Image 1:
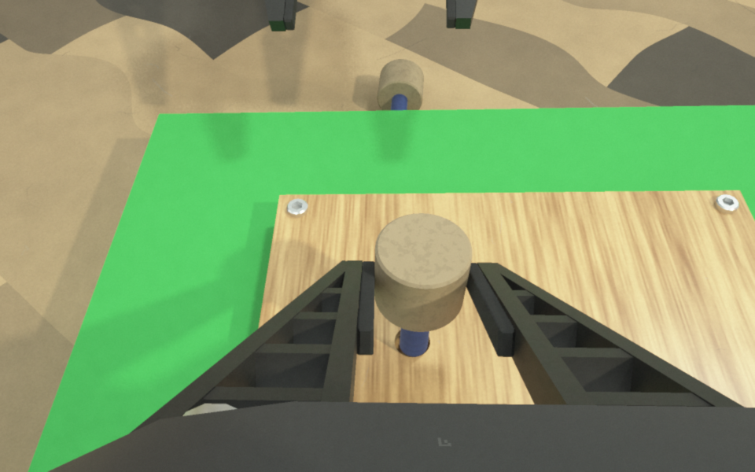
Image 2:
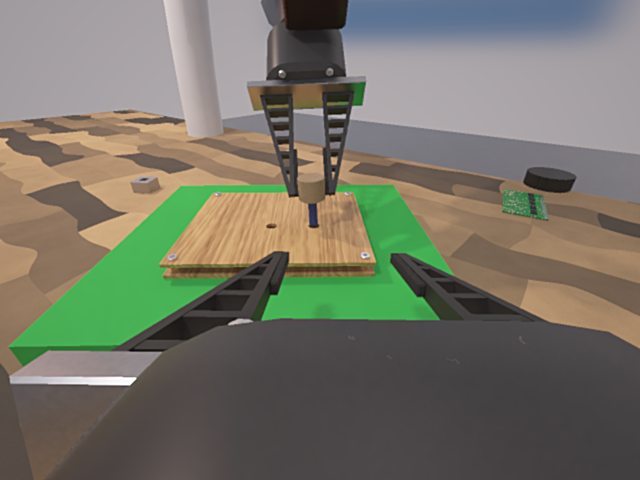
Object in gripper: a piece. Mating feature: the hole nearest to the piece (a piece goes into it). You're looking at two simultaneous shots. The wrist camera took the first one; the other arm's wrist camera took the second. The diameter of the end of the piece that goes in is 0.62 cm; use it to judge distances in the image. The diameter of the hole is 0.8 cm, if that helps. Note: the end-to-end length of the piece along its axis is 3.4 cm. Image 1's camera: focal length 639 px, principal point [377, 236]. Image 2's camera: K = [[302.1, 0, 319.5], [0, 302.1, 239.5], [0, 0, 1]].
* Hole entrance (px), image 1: [412, 341]
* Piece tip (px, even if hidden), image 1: [413, 346]
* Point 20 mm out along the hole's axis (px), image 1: [413, 289]
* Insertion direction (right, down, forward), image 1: [0.03, 0.64, 0.77]
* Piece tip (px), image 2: [313, 224]
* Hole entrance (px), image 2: [313, 225]
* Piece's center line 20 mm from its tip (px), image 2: [312, 198]
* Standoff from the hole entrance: 0 mm
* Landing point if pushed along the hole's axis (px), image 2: [313, 224]
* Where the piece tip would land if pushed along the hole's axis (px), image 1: [413, 346]
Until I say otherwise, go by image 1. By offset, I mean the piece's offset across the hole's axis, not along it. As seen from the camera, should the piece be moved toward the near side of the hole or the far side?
far
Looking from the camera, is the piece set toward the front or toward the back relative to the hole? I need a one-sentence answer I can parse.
It is set toward the front.
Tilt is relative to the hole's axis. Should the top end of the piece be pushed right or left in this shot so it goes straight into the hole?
Left.
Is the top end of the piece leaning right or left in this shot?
Right.
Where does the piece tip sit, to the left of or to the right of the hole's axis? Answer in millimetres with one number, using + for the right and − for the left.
0
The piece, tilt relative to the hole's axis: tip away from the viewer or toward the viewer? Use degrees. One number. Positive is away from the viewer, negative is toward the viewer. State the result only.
-0.5
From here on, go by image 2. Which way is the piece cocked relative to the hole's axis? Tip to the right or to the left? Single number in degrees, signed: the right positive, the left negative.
2.5
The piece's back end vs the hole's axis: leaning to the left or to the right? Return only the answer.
Left
